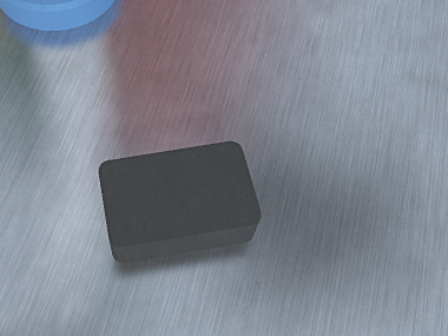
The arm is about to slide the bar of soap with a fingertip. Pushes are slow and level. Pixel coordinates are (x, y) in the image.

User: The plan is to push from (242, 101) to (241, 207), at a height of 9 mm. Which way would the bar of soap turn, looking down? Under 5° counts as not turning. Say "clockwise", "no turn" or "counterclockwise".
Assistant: clockwise
